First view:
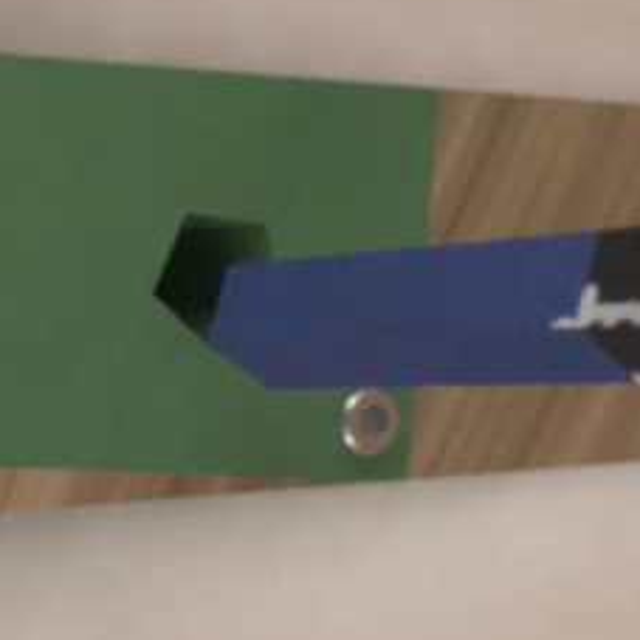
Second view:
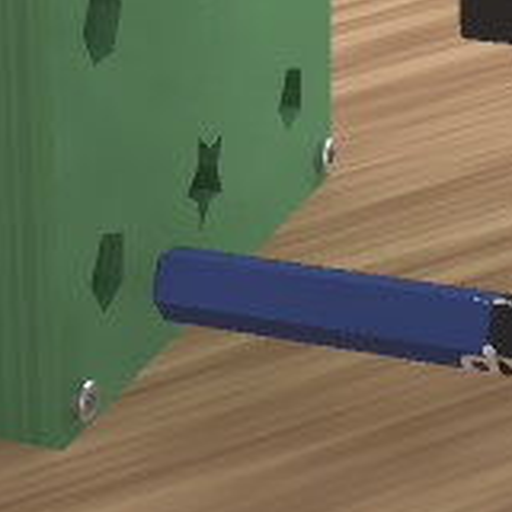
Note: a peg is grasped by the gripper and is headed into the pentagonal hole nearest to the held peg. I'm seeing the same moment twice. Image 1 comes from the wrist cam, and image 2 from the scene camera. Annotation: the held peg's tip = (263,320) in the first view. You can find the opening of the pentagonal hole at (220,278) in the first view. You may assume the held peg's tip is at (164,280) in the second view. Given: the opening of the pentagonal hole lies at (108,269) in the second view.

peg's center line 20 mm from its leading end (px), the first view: (406,312)
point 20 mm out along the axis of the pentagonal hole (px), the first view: (351,274)
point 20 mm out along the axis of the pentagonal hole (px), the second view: (241,291)
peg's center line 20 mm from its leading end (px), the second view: (302,301)
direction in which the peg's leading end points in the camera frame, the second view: [-0.87, -0.11, 0.48]
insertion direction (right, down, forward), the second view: [-0.85, -0.12, 0.51]
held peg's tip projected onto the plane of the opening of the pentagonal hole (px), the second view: (97,269)
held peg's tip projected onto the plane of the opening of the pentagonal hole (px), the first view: (200,321)
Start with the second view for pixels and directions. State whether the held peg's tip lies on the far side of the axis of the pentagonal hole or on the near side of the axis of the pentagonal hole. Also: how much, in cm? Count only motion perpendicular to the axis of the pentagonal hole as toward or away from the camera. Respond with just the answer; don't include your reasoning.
near side, 0.42 cm
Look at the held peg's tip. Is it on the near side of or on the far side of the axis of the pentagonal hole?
near side
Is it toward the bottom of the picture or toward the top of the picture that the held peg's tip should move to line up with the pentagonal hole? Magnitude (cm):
up, 0.03 cm
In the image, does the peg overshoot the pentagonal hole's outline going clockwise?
No.
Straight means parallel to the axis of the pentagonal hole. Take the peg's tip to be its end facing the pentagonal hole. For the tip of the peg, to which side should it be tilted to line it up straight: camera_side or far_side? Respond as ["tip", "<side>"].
["tip", "far_side"]
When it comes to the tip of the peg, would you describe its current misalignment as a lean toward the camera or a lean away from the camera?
Toward
